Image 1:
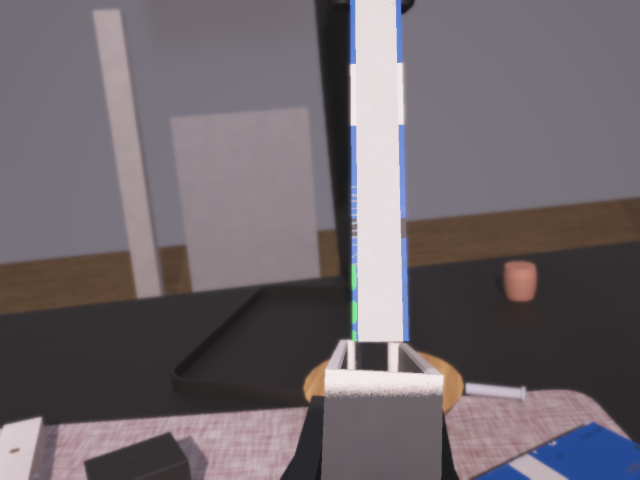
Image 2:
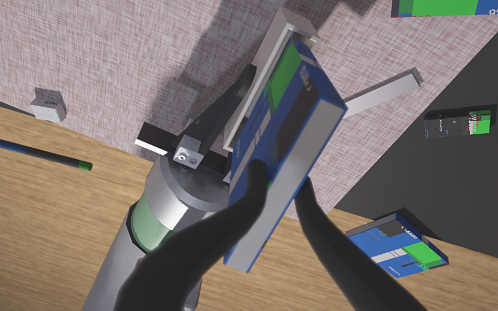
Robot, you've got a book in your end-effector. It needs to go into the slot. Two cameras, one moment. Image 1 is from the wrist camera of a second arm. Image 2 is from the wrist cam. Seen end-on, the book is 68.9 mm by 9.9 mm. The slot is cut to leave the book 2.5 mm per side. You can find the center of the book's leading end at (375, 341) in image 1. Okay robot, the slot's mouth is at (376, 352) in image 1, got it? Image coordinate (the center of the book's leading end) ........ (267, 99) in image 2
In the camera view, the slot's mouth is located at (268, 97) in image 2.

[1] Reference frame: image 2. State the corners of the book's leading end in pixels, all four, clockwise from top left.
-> (289, 36), (307, 45), (248, 155), (232, 148)
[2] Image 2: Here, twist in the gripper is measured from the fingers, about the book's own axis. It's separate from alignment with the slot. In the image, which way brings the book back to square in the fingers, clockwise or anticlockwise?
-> anticlockwise
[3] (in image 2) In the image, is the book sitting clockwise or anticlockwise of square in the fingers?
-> clockwise
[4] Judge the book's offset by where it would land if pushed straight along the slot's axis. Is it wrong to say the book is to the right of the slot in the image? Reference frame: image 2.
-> Yes
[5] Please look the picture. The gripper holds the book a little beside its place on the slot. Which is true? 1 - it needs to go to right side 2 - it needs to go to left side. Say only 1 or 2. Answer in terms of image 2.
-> 1
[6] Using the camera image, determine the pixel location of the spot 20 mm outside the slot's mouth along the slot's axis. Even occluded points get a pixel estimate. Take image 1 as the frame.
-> (379, 267)
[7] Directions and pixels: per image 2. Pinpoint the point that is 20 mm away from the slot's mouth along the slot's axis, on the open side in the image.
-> (271, 112)
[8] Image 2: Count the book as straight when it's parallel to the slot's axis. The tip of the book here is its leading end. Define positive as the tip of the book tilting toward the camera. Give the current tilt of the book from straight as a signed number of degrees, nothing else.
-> -4.6
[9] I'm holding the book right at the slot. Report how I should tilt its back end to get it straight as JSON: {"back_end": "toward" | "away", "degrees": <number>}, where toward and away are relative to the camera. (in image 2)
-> {"back_end": "away", "degrees": 4.6}
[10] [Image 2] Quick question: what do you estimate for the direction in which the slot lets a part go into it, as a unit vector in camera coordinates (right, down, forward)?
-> [-0.01, -0.50, 0.87]
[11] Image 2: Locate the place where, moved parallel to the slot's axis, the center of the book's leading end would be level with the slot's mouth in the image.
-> (267, 98)
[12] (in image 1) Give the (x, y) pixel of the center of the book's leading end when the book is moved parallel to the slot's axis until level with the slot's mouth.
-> (374, 352)
